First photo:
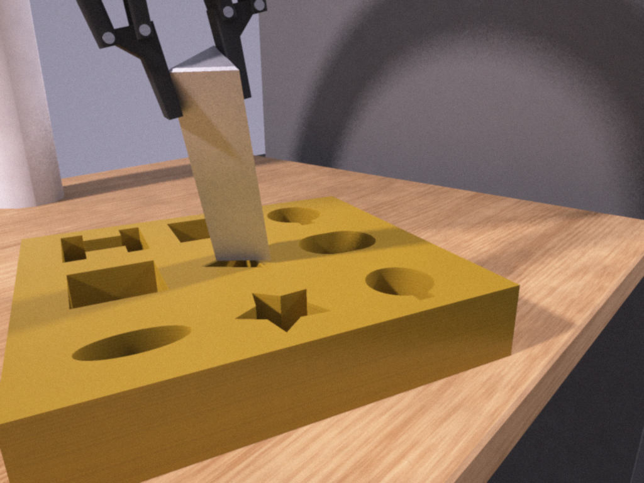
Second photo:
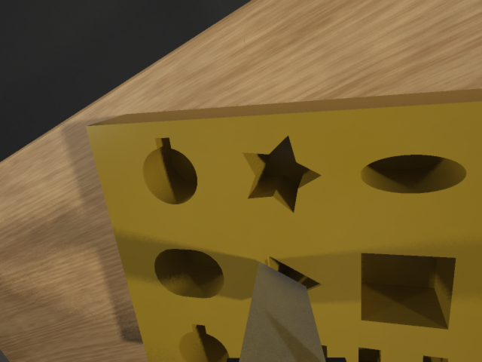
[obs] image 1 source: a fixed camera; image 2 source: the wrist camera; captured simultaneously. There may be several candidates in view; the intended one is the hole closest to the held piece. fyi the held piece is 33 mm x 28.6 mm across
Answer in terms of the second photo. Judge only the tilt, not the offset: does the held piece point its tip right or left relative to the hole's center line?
left
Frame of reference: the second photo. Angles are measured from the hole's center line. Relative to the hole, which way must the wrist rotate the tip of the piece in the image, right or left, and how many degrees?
Right, 6 degrees
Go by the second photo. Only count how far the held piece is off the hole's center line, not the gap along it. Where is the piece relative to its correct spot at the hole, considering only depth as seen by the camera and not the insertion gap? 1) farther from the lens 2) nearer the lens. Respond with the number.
1
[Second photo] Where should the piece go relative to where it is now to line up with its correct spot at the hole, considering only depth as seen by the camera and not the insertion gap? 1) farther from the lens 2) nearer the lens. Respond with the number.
2
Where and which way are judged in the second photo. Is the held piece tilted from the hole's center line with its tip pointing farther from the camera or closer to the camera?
farther
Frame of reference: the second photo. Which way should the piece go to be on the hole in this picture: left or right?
right
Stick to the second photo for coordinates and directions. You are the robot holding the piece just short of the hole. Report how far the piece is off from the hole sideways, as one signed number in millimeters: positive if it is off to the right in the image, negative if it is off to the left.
-5.9 mm
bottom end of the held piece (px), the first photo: (246, 250)
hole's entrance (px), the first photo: (237, 260)
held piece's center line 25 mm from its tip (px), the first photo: (239, 219)
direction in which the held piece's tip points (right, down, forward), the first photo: [0.05, 0.74, 0.67]
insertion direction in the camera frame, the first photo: [0.01, 0.94, 0.34]
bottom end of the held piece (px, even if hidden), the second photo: (275, 286)
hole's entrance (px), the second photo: (286, 281)
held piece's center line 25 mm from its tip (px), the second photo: (275, 300)
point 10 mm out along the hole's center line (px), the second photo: (284, 291)
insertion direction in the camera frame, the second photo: [0.27, -0.35, 0.90]
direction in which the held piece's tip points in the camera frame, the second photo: [0.08, -0.02, 1.00]
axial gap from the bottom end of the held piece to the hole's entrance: 4.6 mm
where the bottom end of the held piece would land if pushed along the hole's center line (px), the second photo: (276, 282)
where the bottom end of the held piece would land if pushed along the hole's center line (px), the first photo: (246, 257)
